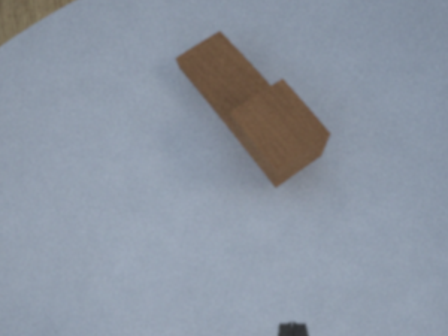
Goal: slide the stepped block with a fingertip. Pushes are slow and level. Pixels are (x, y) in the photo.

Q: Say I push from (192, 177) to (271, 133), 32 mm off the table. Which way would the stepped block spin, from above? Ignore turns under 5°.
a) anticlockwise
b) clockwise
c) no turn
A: a

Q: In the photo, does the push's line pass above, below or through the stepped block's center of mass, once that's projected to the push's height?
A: Below it

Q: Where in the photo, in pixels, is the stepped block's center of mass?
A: (257, 112)

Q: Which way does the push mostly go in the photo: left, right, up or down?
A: right
